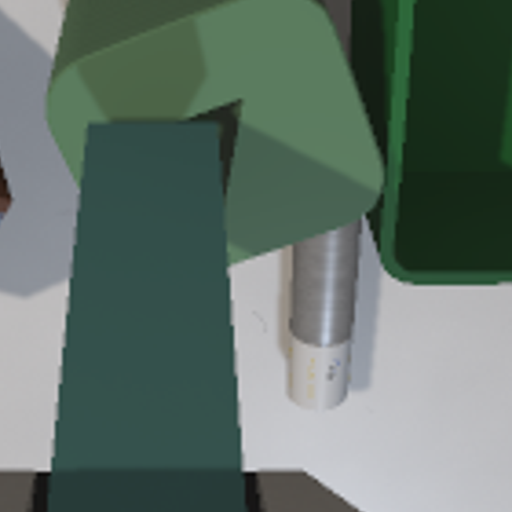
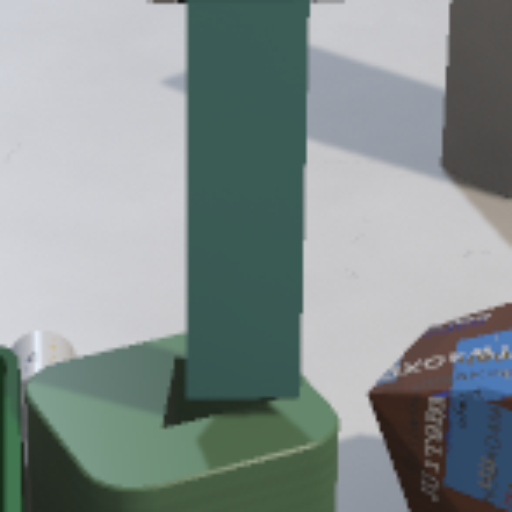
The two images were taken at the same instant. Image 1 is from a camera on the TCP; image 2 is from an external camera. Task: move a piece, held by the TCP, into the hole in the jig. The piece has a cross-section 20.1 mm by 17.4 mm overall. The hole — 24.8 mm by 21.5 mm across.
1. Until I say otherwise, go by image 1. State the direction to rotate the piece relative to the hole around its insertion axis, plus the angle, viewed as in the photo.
counterclockwise, 23°

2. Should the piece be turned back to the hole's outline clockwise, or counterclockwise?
counterclockwise

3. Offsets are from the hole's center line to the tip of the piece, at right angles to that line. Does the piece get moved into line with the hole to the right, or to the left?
right

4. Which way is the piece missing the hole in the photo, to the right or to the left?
It's missing it to the left.

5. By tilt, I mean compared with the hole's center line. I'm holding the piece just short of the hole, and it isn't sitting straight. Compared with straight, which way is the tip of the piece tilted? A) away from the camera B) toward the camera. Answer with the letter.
B

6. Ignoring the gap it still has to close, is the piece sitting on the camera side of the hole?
Yes
